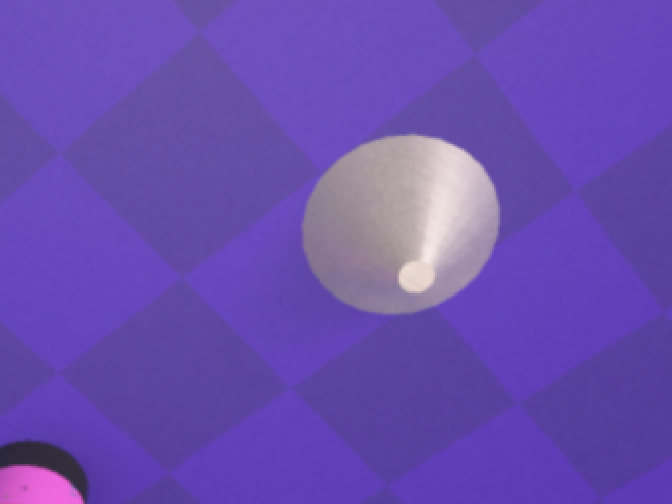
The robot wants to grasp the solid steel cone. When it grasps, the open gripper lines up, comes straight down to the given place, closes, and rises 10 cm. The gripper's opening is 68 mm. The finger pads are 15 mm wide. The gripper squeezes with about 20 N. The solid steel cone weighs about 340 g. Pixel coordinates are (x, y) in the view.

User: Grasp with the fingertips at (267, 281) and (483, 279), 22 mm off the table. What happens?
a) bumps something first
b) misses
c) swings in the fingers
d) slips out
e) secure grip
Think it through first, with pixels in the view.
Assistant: Way in: clear.
The fingers overlap it by 12 mm from their tips.
They meet a corner or a slope.
That's too steep for friction to hold.
Answer: d
